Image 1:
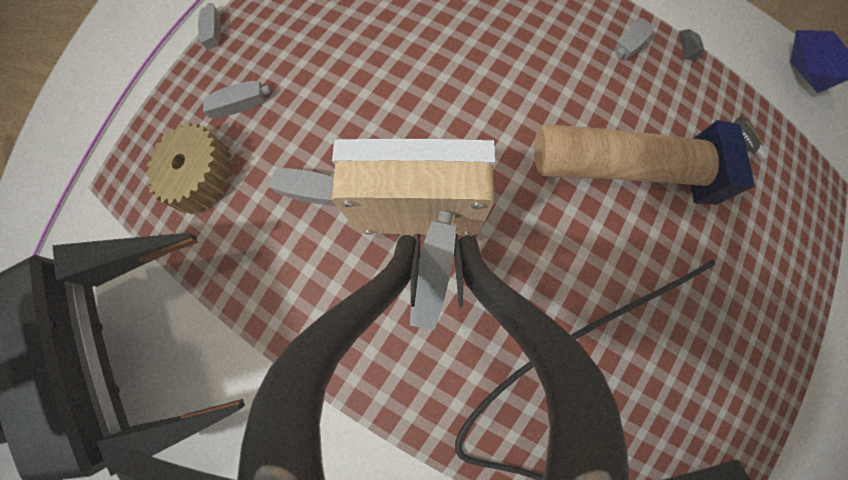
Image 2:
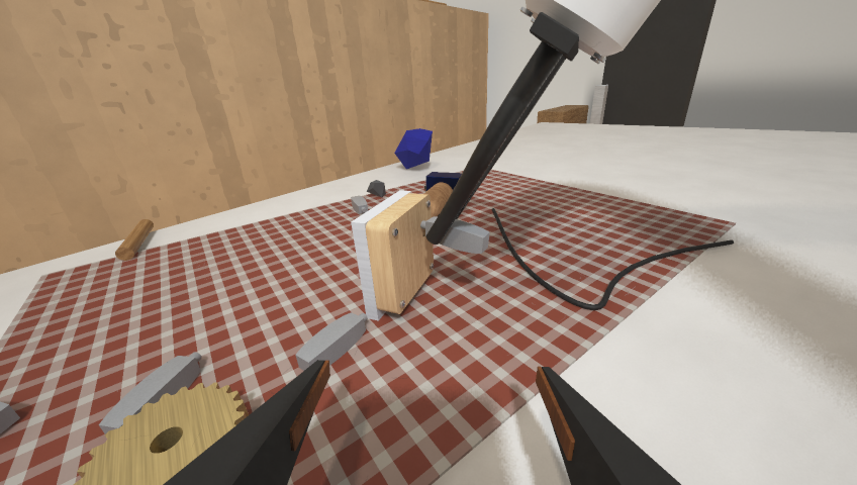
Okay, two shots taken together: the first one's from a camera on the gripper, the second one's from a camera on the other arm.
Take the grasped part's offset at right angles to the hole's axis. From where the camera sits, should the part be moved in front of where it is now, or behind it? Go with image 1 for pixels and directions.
behind
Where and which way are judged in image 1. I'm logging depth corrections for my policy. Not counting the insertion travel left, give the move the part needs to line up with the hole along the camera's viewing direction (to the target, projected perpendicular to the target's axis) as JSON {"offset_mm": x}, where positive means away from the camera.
{"offset_mm": 7.7}
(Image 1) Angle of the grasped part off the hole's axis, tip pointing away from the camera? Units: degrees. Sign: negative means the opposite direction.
-4
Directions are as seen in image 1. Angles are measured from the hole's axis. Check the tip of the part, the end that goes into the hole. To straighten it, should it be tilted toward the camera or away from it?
Away from it
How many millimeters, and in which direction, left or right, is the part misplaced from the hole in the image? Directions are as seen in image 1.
3.4 mm, left
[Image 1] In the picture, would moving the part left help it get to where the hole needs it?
No
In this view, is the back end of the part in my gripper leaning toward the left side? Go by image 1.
Yes
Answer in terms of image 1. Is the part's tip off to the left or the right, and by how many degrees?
The right, 11°
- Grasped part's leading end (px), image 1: (446, 213)
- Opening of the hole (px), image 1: (455, 216)
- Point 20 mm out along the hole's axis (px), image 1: (454, 267)
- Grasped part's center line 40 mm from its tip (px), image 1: (424, 318)
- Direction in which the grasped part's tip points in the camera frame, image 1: [0.20, -0.97, 0.11]
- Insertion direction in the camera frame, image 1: [0.02, -0.98, 0.20]
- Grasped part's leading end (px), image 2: (422, 224)
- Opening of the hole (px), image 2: (424, 232)
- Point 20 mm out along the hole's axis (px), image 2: (454, 236)
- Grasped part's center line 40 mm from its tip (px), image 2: (481, 241)
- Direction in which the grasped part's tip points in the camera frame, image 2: [-0.84, -0.26, 0.47]
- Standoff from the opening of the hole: 0.8 mm
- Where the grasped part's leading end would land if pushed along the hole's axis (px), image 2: (421, 224)
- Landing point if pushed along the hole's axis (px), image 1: (446, 211)
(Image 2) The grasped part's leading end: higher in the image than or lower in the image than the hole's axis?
Higher
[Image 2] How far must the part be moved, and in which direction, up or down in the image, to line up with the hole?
5.2 mm down
